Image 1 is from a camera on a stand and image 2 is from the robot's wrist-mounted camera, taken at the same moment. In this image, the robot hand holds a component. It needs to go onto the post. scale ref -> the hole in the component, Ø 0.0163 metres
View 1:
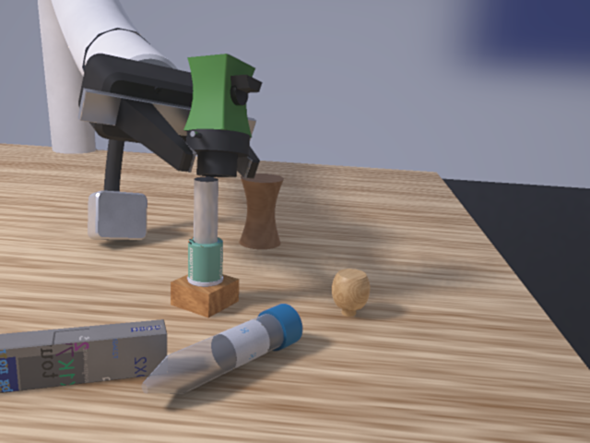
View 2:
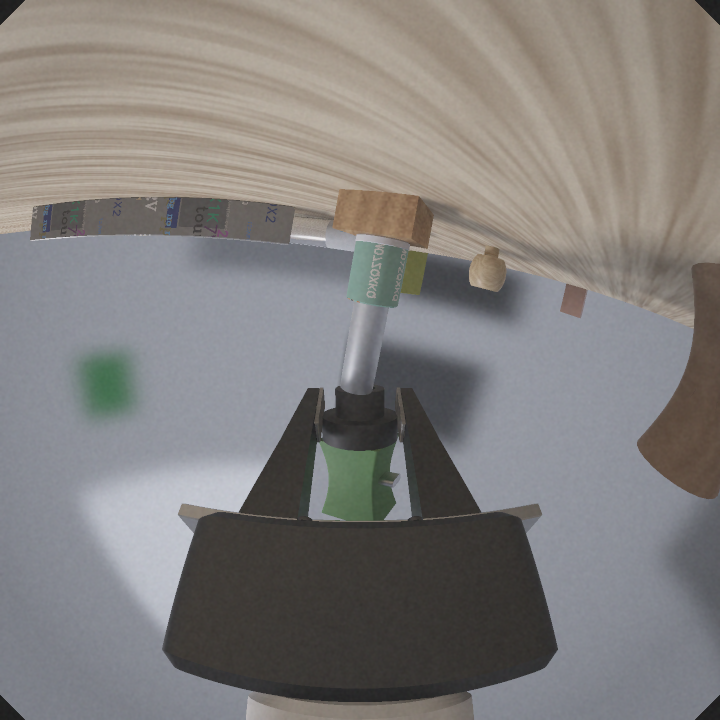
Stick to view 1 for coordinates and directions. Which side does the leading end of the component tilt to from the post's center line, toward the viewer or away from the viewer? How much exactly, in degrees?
16 degrees toward
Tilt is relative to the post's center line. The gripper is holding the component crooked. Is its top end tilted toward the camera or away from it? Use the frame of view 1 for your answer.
away
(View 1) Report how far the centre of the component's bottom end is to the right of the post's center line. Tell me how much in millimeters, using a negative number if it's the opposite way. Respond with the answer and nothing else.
6.6
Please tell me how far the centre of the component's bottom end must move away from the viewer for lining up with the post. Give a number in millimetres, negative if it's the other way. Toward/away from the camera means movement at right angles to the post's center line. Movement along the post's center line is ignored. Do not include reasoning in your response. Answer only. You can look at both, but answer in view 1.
7.3
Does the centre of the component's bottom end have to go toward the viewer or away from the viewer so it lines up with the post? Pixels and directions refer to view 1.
Away
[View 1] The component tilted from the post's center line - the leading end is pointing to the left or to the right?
Left
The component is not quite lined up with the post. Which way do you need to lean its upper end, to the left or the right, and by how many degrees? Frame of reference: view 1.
To the left, 2°
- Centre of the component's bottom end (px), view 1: (216, 176)
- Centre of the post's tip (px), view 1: (206, 179)
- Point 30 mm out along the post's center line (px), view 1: (206, 133)
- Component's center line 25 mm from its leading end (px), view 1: (218, 136)
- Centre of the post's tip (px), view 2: (356, 387)
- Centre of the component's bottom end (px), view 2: (359, 387)
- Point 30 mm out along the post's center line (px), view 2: (346, 438)
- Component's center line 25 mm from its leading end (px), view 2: (359, 433)
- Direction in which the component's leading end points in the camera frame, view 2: [0.00, -1.00, -0.09]
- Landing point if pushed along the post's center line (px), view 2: (361, 380)
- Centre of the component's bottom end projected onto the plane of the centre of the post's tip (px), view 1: (216, 182)
